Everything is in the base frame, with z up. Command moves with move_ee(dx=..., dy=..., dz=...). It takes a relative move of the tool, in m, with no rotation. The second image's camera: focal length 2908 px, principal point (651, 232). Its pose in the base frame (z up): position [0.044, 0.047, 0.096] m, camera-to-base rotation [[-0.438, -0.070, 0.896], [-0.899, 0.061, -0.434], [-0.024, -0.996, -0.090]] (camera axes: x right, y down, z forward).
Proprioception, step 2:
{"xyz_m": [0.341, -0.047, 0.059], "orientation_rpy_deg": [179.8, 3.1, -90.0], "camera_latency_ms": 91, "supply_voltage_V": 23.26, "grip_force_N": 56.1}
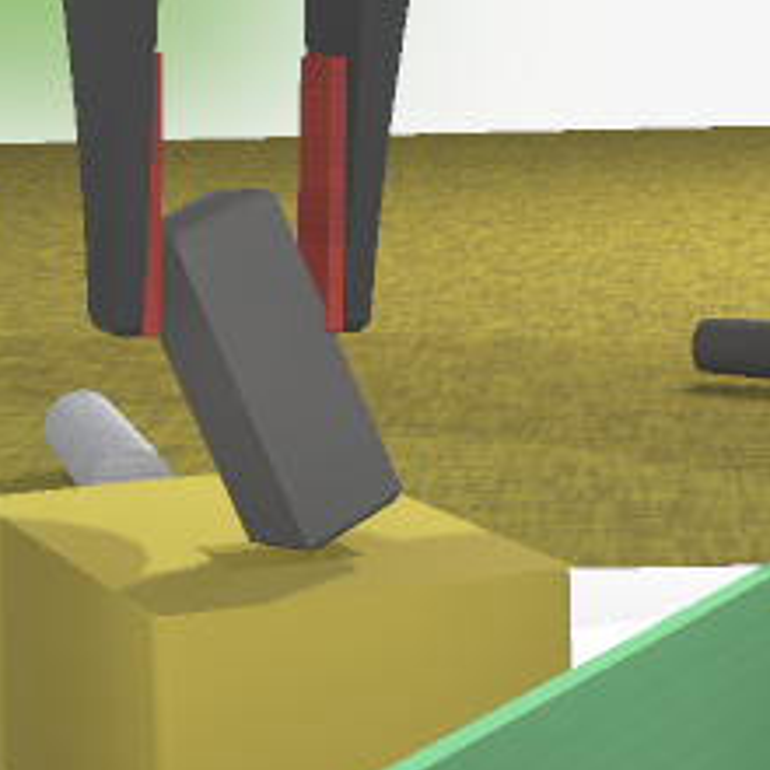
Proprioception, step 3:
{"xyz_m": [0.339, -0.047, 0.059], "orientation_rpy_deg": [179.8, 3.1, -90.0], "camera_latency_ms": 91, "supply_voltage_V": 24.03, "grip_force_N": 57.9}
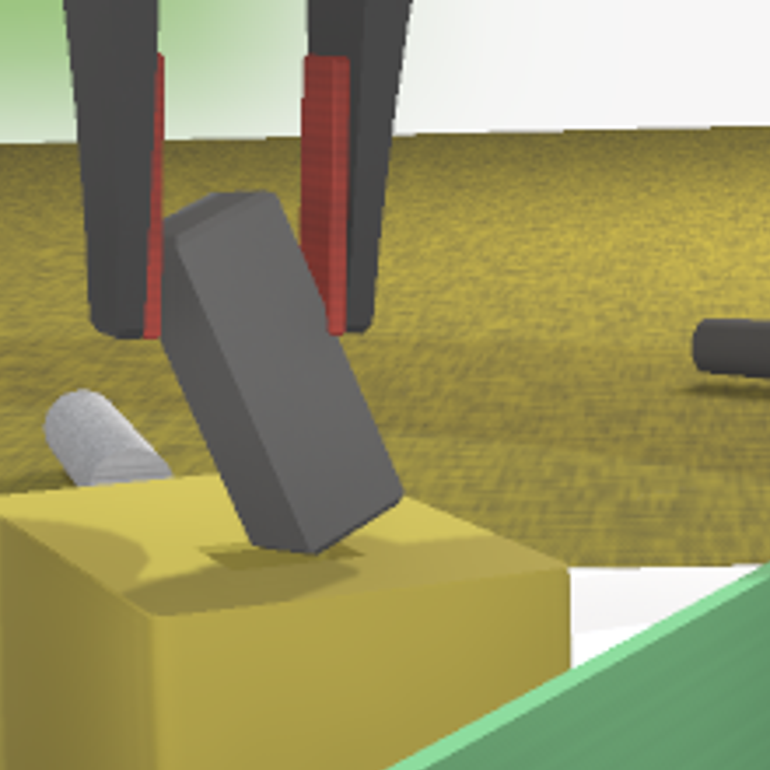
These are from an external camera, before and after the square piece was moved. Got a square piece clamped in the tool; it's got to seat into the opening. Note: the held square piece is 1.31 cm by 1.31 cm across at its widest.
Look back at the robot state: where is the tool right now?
[0.339, -0.047, 0.059]
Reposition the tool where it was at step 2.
move_ee(dx=0.002, dy=0.000, dz=0.000)
